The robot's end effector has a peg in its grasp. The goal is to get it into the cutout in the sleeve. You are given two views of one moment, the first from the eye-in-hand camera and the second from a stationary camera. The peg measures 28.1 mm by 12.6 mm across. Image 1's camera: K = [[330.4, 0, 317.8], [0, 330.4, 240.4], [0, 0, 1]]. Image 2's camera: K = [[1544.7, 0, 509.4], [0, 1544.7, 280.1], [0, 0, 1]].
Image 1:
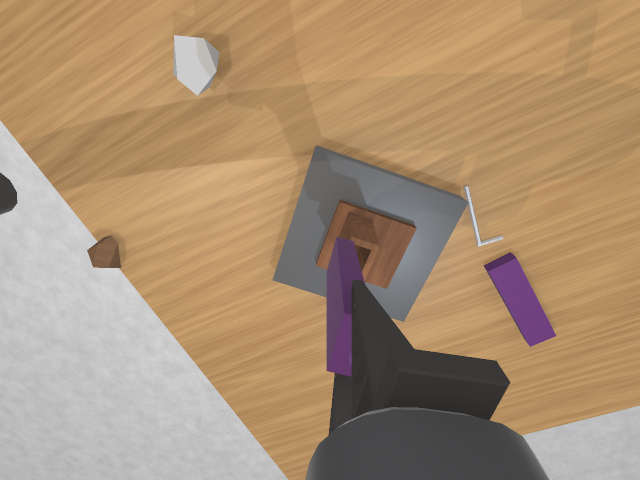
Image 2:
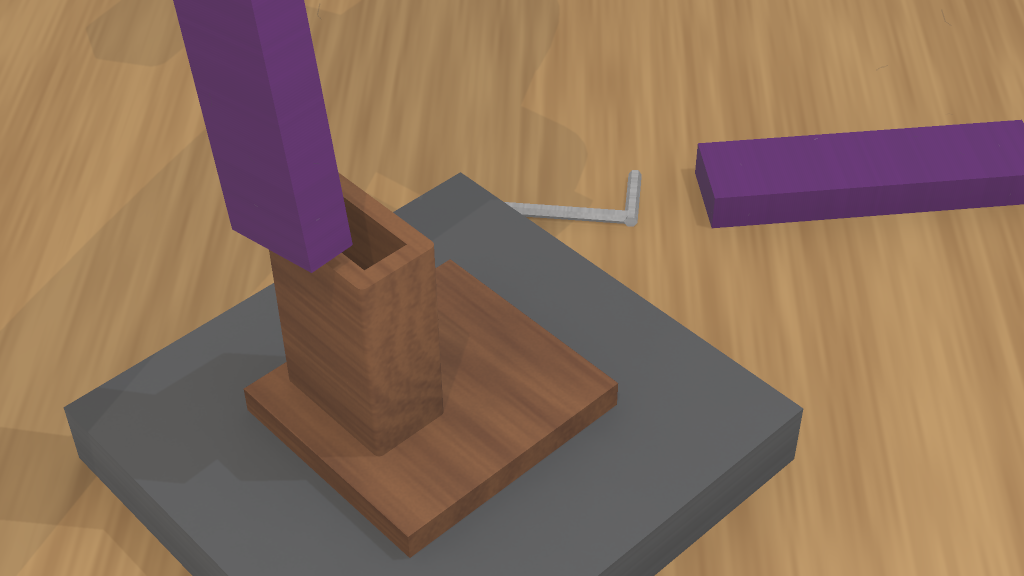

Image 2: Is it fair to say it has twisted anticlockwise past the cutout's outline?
Yes

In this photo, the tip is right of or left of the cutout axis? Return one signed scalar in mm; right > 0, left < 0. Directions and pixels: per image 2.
-13

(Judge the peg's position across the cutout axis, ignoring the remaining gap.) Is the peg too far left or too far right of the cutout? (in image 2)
left

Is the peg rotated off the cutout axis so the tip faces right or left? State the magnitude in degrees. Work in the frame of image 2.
4° right

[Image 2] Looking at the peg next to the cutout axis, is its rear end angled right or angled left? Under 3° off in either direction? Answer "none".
Left

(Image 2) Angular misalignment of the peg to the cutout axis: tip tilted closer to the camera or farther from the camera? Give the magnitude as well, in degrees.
6° closer

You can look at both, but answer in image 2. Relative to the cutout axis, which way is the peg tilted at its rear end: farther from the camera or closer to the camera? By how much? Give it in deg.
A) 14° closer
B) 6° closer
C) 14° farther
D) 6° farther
D

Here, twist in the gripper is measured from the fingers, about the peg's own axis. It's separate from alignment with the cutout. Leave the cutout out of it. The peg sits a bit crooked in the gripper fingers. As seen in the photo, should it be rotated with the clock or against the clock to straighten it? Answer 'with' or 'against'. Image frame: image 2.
against

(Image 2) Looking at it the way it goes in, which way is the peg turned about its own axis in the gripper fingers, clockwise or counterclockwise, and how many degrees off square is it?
4° clockwise

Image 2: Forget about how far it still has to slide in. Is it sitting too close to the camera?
Yes
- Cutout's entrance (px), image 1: (356, 263)
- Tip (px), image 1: (339, 257)
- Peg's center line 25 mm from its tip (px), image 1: (341, 269)
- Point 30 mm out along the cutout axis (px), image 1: (358, 284)
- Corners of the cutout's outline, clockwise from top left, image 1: (354, 244), (371, 250), (357, 281), (341, 276)
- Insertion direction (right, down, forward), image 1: [0.06, -0.39, 0.92]
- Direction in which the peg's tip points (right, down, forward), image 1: [0.02, -0.29, 0.96]
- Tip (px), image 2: (291, 237)
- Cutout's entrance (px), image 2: (347, 227)
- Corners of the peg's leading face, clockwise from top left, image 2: (232, 229), (272, 203), (352, 244), (311, 273)
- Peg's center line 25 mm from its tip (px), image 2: (271, 147)
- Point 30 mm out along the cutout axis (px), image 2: (336, 127)
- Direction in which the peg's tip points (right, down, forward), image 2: [0.09, 0.78, 0.62]
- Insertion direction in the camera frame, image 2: [0.01, 0.73, 0.69]
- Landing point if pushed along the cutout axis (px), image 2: (293, 249)
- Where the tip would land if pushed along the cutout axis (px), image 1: (339, 254)

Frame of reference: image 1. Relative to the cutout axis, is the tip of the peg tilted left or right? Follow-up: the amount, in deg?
3° left

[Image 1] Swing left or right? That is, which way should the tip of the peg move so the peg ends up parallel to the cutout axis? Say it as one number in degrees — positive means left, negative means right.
-3
